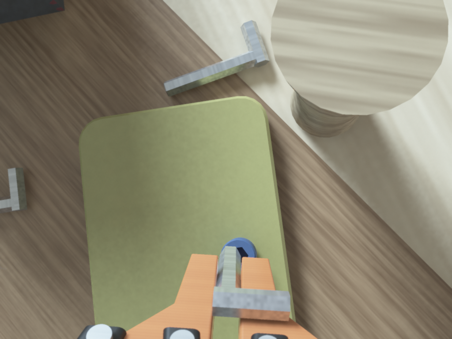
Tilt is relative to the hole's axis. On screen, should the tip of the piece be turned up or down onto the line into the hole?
down
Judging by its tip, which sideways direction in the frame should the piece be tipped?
Right
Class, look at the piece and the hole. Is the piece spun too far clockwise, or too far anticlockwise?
clockwise
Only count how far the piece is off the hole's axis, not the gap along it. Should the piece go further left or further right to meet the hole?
right
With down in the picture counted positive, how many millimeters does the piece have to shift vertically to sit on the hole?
1.8 mm
